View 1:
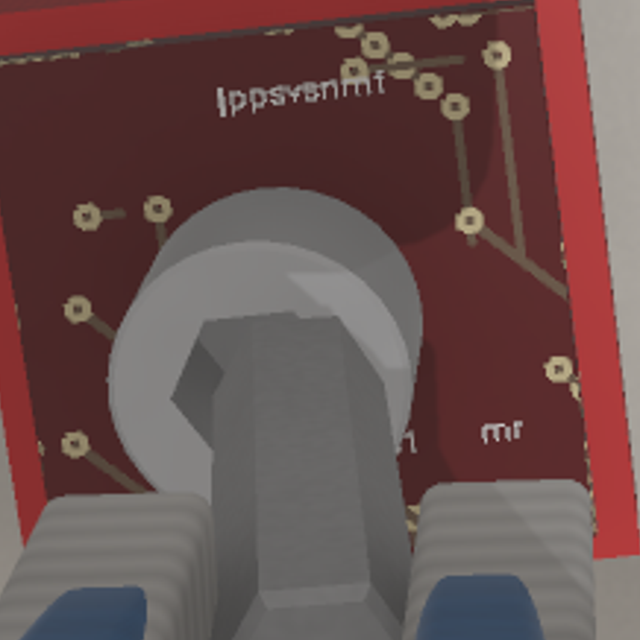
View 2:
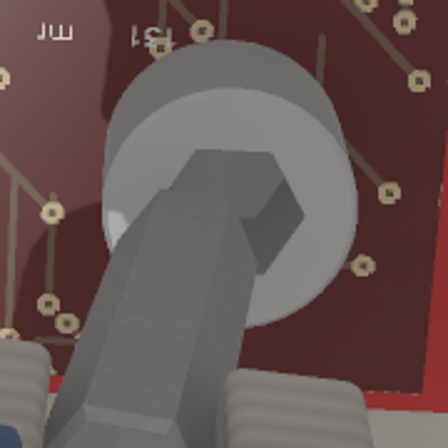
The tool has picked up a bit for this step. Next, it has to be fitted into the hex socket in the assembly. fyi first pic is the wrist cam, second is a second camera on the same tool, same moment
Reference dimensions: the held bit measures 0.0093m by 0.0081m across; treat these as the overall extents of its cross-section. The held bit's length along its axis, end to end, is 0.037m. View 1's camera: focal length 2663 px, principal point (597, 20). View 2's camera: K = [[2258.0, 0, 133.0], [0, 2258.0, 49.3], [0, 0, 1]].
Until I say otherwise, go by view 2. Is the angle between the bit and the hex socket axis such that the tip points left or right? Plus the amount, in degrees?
Right, 6°
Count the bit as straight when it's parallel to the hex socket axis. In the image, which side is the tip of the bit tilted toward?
Right
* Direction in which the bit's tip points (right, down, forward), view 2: [0.12, -0.24, 0.96]
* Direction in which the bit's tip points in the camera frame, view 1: [-0.13, -0.21, 0.97]
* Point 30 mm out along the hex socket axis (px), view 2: (249, 402)
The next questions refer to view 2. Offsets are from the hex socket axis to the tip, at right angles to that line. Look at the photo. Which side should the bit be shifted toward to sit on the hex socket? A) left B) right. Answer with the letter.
B
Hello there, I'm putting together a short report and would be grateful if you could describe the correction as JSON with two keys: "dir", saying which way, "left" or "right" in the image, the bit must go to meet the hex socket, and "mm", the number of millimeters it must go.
{"dir": "right", "mm": 2.9}
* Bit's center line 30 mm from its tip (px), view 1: (315, 614)
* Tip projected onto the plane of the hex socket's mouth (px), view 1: (305, 362)
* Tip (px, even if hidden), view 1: (298, 385)
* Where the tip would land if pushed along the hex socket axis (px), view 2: (187, 228)
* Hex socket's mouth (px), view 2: (230, 212)
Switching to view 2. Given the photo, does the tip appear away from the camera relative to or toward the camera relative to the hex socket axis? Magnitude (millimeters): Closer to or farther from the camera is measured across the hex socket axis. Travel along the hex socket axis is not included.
Away, 0.9 mm
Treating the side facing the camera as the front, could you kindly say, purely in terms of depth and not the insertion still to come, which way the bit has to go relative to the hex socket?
Toward the front
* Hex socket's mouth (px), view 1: (259, 389)
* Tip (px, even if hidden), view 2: (188, 249)
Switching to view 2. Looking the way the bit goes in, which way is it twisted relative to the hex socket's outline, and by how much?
Clockwise, 5°
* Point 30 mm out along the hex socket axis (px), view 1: (186, 606)
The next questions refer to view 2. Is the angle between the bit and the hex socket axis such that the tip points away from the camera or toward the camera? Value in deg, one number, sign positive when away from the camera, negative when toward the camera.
2
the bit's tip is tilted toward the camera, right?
no
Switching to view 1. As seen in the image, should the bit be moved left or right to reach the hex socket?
Left
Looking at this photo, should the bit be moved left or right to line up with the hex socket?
It should be moved left.
